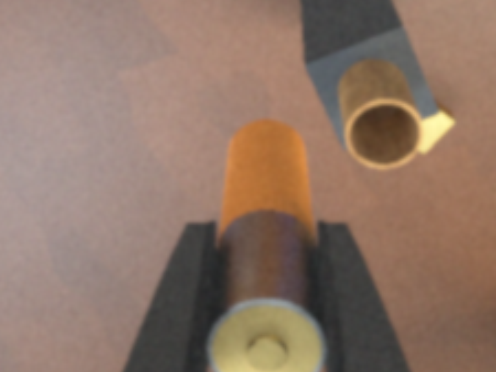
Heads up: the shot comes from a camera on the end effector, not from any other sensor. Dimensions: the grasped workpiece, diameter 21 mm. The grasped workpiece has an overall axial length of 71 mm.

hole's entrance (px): x=384, y=134
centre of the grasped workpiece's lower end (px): x=266, y=153
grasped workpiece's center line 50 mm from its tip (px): x=266, y=274
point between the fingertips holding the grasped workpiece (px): x=266, y=248
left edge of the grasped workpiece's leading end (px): x=228, y=157
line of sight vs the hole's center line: 31.1°
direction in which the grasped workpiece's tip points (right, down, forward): [0.00, -0.29, 0.96]
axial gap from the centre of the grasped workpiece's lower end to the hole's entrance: 22.3 mm
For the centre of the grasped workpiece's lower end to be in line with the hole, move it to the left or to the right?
right
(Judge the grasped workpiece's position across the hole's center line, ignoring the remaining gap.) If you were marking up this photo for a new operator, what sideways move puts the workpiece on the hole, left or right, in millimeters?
Right, 34.3 mm
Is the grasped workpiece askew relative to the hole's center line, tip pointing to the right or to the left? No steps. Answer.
left
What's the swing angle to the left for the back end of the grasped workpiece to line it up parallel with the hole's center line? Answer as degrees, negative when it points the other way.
2.0
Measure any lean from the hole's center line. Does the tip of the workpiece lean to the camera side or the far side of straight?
It leans to the far side, by 2.7°.
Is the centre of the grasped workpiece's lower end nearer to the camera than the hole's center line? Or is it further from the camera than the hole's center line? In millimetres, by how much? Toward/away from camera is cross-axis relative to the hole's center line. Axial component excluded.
nearer, 11.1 mm
